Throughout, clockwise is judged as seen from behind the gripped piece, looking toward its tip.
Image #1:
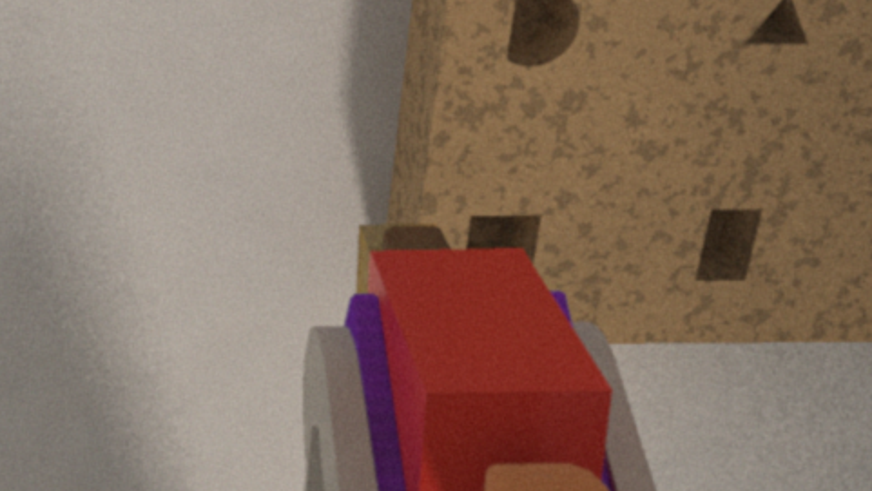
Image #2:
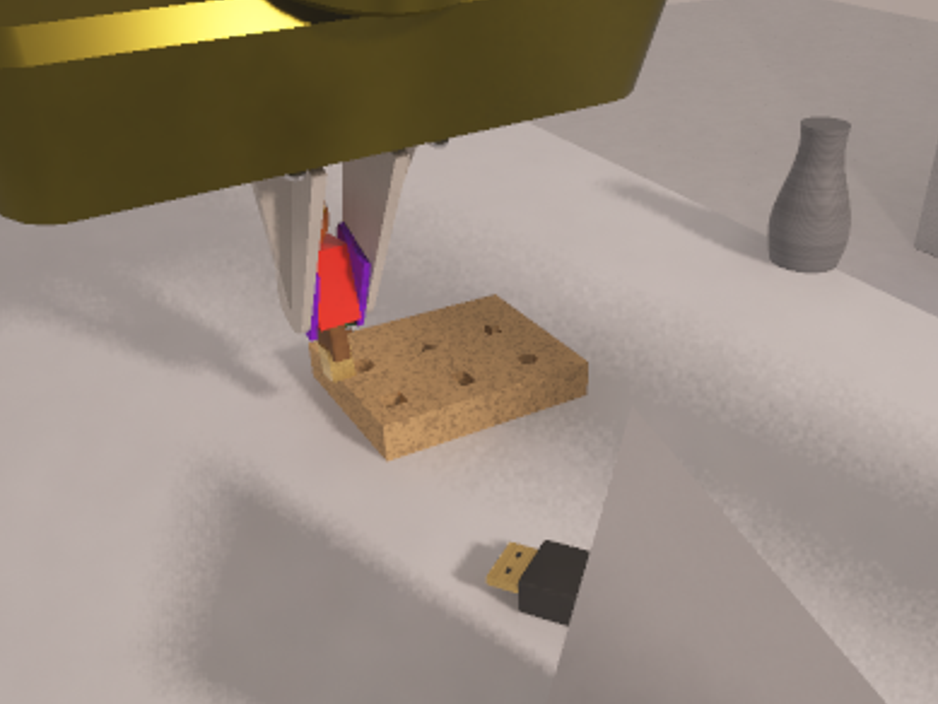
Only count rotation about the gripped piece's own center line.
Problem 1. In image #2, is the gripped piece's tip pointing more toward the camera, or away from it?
away
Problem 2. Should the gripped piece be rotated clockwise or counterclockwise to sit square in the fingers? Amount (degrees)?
0 degrees
